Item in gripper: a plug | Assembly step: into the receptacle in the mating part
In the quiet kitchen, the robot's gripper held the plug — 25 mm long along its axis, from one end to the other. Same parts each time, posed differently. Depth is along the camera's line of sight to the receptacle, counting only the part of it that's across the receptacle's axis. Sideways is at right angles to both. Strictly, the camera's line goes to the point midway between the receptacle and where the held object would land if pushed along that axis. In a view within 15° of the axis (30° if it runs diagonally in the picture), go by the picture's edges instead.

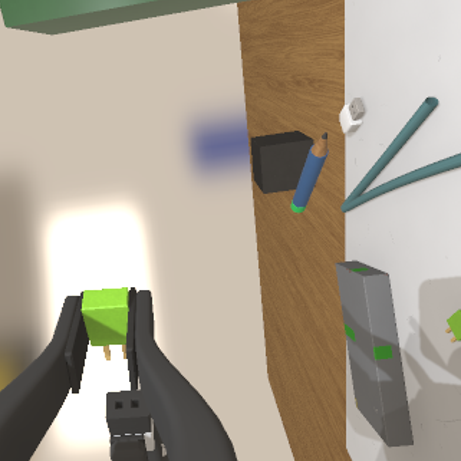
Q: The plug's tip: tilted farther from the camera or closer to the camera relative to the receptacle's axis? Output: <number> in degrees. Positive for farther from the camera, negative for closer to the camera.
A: 0

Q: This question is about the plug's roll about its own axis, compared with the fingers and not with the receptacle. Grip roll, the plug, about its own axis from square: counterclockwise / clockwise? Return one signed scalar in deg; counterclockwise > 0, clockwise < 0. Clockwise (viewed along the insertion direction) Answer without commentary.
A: 0

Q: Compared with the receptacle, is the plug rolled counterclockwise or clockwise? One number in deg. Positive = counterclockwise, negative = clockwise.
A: 0

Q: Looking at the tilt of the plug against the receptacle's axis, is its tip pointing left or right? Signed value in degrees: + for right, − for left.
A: 0

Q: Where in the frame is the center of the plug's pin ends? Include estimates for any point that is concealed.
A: (117, 357)

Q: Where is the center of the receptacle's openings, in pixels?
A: (127, 403)

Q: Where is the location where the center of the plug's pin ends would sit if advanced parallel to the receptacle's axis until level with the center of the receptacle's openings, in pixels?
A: (127, 403)

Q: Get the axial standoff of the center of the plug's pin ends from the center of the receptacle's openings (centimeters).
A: 2.5 cm

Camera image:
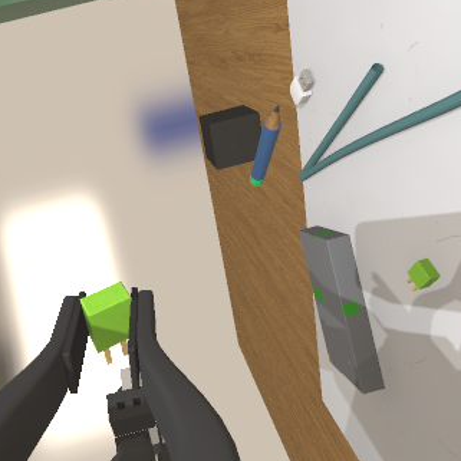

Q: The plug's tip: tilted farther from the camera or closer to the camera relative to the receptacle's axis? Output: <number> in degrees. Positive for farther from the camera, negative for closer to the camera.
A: -2

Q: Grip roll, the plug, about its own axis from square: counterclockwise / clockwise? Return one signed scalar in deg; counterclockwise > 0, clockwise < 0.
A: 26

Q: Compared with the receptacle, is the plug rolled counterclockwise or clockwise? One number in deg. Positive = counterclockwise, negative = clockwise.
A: 17

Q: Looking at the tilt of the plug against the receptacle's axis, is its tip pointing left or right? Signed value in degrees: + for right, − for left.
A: -2

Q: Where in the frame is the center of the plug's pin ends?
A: (117, 357)

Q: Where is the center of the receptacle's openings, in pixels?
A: (129, 402)

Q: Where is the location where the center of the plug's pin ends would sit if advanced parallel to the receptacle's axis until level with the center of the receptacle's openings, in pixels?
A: (128, 396)

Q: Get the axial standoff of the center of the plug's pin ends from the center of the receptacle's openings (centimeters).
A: 2.3 cm

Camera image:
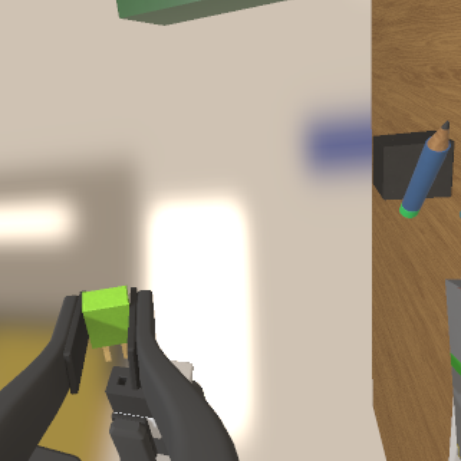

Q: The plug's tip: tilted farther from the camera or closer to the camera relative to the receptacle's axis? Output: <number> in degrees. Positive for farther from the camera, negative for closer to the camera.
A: 2

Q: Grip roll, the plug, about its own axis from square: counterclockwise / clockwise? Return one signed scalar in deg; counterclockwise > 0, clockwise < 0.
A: 7

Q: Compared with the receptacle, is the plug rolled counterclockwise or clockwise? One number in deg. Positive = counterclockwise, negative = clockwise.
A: 21

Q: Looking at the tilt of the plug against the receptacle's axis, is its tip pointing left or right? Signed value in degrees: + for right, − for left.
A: -4

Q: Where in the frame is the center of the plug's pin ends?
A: (117, 357)

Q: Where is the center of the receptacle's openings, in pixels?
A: (130, 381)

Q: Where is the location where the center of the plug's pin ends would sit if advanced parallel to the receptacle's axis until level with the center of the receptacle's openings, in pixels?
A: (125, 381)

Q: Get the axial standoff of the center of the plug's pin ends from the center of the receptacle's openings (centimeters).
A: 1.2 cm

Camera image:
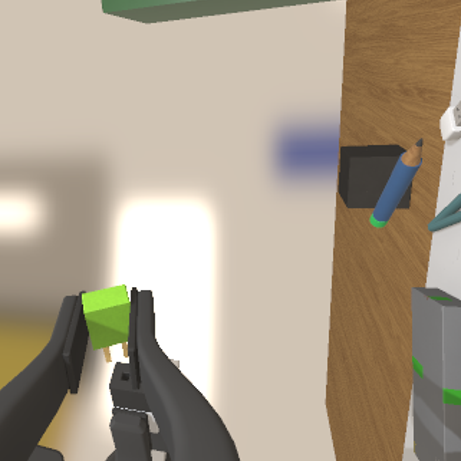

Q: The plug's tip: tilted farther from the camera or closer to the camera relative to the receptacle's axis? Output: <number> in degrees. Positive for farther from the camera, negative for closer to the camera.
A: 0

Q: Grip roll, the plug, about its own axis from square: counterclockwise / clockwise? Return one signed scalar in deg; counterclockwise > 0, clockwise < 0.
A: 12

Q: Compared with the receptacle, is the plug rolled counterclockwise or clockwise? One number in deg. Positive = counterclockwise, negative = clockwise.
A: 25

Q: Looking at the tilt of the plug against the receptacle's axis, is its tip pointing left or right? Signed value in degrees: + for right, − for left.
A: 0

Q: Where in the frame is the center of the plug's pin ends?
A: (117, 357)

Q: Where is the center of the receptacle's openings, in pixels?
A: (133, 377)

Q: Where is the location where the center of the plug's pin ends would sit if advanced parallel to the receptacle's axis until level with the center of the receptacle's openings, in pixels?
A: (122, 383)

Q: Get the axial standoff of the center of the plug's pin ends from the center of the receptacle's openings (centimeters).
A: 1.3 cm

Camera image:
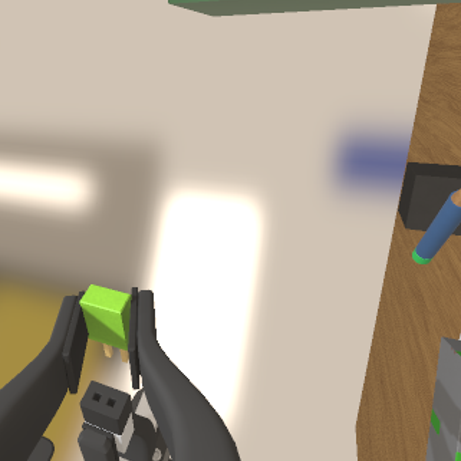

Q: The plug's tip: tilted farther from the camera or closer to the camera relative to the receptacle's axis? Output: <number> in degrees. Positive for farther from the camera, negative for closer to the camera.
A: -1

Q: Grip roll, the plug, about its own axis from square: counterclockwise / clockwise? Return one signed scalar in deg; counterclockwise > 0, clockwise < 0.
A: -23

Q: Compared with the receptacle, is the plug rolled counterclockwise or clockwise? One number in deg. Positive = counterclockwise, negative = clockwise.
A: 0

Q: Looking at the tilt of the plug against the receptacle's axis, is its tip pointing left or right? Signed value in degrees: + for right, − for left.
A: 1

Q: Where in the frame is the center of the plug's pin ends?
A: (117, 357)

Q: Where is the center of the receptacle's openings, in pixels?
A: (104, 399)

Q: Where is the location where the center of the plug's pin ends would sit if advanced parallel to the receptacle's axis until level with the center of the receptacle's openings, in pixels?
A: (124, 400)

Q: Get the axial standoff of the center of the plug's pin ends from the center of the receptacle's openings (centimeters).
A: 2.4 cm

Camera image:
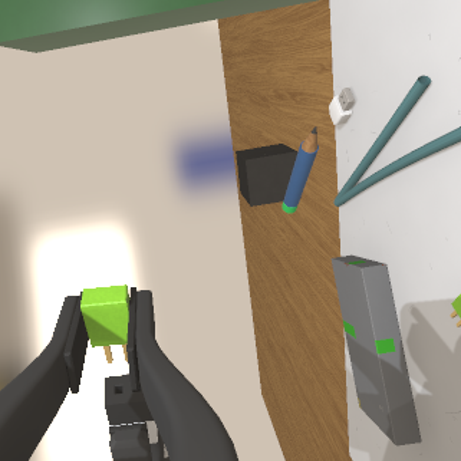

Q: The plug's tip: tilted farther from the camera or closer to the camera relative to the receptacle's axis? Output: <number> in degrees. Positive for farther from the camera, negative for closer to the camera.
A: -2

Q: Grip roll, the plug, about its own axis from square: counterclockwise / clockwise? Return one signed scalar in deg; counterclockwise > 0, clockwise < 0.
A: 0

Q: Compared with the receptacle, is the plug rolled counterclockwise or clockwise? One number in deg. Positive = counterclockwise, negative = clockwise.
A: -3

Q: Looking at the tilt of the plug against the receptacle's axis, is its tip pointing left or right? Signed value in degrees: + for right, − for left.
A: 1

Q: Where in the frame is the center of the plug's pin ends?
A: (119, 360)

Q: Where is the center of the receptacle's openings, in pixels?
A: (127, 388)

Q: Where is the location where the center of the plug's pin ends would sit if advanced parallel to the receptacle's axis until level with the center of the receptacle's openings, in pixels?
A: (123, 382)

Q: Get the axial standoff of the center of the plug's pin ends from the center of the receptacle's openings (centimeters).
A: 1.0 cm

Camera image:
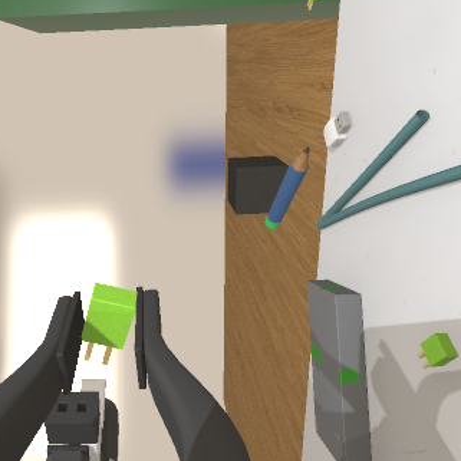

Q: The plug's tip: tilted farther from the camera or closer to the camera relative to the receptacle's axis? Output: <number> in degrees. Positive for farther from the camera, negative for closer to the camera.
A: -1

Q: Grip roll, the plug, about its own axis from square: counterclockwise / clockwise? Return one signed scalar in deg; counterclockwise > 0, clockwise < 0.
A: -4

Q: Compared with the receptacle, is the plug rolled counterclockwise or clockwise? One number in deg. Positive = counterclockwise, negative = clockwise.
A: -5

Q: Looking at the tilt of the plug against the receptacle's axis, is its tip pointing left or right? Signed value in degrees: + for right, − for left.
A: -13

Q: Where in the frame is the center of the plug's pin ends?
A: (96, 360)

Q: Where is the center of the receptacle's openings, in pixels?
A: (72, 406)

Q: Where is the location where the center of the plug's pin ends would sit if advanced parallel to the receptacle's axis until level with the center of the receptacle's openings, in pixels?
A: (96, 375)

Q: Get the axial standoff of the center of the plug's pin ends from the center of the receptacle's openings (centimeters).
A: 0.7 cm
